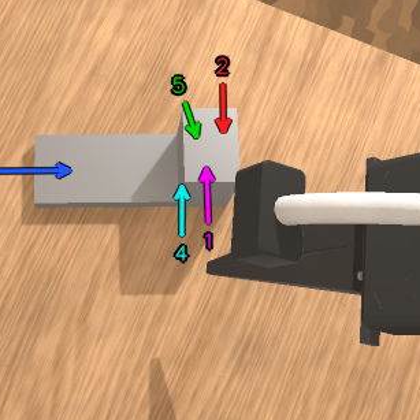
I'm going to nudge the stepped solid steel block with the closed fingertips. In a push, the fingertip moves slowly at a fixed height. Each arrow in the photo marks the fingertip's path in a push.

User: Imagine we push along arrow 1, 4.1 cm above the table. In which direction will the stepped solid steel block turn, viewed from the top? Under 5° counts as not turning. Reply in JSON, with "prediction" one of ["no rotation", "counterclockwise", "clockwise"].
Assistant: {"prediction": "counterclockwise"}

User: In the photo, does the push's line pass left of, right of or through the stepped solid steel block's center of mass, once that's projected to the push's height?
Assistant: Right of it

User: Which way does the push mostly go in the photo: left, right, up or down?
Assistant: up

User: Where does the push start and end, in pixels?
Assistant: From (208, 222) to (206, 169)
